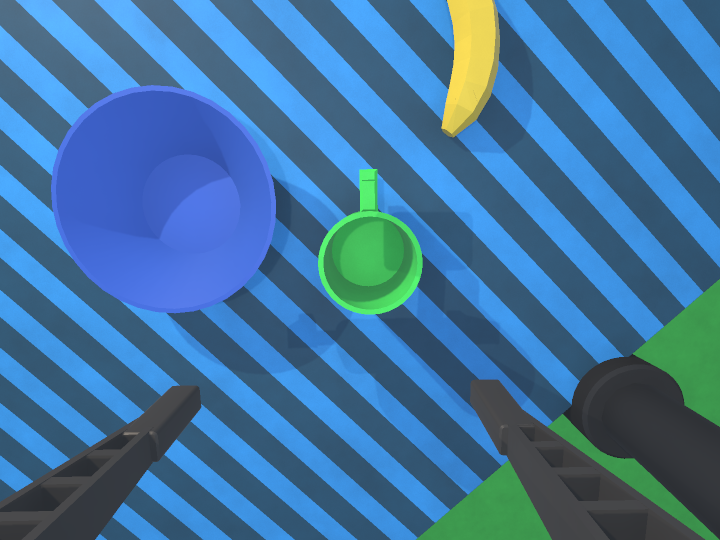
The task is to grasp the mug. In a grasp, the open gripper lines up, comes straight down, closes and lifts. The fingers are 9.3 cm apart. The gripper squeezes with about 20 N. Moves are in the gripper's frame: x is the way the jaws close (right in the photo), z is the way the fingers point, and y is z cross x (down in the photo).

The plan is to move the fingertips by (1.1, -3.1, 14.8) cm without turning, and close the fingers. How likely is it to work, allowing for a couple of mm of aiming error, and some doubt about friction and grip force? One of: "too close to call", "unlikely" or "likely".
likely

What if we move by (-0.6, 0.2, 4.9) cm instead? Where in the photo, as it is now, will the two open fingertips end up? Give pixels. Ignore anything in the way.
(231, 351) and (428, 347)
